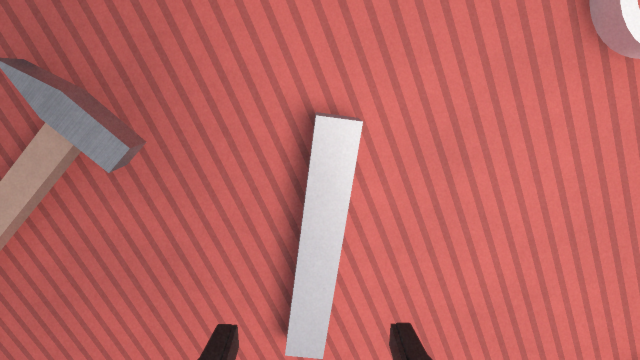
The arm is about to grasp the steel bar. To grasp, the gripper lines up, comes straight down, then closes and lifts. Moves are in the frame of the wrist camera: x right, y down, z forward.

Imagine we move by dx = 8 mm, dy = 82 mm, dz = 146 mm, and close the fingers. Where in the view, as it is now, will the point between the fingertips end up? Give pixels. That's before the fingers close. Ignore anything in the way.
(326, 352)

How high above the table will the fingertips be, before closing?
6 mm

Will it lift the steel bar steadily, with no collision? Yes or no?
No

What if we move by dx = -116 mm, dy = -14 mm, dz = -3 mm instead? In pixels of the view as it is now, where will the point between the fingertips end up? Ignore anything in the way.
(54, 307)

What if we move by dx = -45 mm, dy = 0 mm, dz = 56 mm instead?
(243, 293)

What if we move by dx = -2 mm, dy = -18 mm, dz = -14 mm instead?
(307, 306)
